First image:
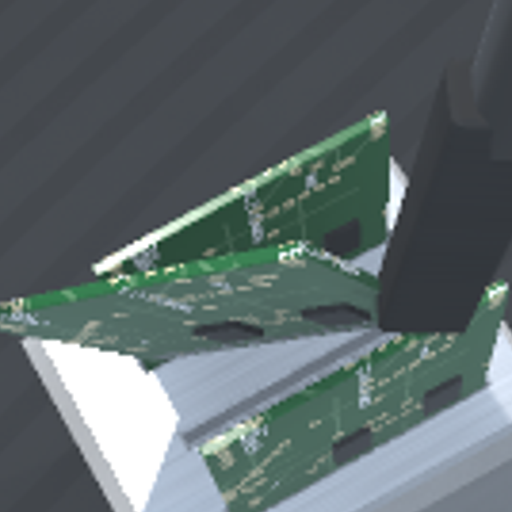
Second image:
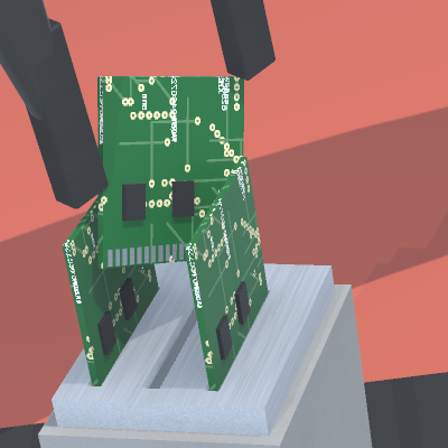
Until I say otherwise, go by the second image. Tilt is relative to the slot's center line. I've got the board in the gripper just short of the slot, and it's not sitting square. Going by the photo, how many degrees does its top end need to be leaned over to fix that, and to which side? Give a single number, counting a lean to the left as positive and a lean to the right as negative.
10.3°

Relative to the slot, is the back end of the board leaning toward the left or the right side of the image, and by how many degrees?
Toward the right side, 10.3 degrees

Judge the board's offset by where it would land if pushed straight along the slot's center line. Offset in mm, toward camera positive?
-2.1 mm

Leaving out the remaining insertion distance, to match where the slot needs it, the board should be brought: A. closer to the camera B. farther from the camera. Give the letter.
A

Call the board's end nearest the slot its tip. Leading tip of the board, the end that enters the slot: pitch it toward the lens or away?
Away

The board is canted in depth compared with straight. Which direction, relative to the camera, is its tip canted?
Toward the camera

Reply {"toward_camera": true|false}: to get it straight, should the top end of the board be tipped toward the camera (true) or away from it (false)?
{"toward_camera": true}

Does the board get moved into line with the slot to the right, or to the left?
left

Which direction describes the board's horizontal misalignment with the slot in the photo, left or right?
Right

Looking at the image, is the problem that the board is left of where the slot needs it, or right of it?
It's right of it.
